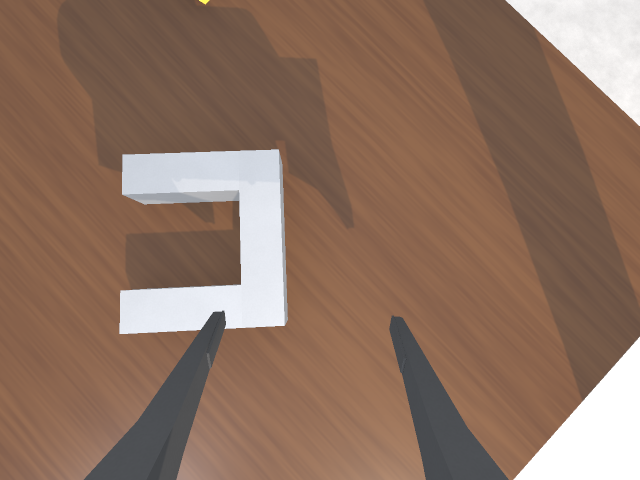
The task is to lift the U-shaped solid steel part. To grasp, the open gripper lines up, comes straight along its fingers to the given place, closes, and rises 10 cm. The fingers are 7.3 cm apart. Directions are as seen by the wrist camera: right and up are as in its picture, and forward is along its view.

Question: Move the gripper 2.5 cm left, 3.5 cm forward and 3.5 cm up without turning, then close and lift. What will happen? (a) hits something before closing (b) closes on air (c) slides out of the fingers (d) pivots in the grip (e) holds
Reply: e

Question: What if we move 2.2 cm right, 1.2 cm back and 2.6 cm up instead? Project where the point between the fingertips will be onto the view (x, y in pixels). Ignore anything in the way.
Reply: (361, 263)

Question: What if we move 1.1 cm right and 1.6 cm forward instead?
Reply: (332, 312)
